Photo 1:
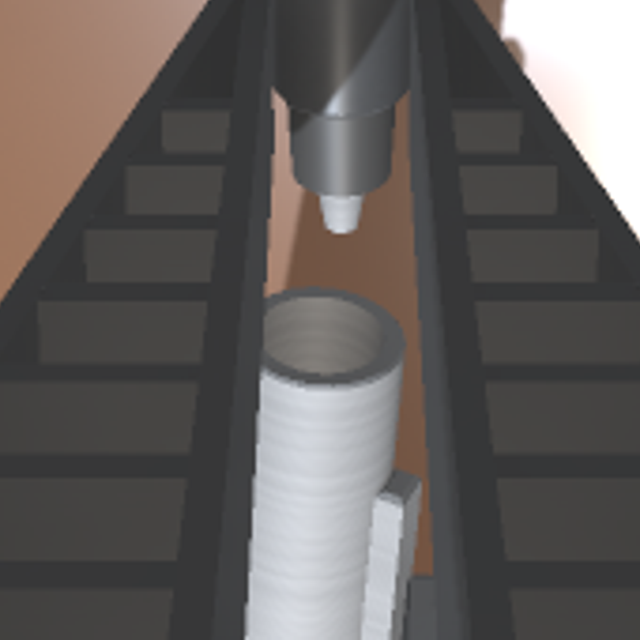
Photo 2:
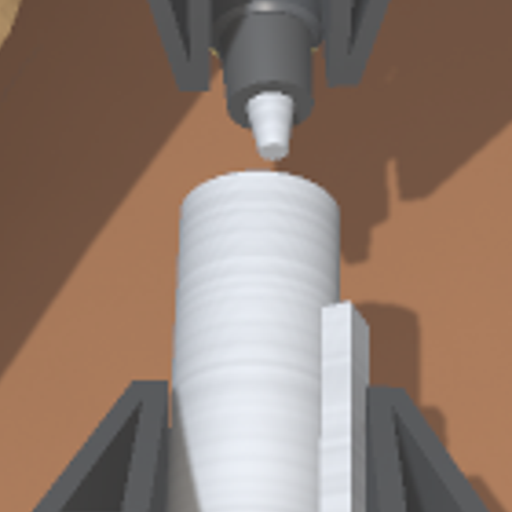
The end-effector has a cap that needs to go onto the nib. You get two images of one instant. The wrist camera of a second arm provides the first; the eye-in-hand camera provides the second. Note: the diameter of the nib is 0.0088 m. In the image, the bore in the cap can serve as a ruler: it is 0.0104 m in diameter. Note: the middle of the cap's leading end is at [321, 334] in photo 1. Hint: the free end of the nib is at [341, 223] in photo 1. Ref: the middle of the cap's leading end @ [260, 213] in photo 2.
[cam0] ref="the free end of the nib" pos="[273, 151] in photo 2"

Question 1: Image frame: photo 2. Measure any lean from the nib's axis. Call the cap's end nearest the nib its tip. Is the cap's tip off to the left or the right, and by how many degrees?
The right, 4°
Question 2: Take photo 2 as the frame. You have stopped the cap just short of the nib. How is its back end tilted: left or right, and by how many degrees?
Left, 4°
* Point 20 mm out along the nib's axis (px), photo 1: [341, 428]
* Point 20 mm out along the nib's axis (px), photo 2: [286, 346]
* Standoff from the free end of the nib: 8 mm
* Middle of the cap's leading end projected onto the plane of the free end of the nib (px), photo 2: [255, 133]
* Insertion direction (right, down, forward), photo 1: [0.00, -0.93, -0.36]
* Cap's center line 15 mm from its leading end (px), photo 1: [308, 486]
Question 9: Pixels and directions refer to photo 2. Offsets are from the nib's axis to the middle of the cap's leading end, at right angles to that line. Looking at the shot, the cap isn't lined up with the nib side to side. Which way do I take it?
Right
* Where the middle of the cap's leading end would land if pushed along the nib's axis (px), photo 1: [320, 244]
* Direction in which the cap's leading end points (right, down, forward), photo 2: [0.02, -0.82, 0.57]
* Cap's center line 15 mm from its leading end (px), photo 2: [256, 365]
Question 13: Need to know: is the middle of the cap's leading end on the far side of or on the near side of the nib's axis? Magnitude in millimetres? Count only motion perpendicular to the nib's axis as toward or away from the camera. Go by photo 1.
Near side, 3 mm
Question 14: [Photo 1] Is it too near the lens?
Yes
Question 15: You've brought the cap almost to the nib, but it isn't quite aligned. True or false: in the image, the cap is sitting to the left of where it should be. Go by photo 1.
True
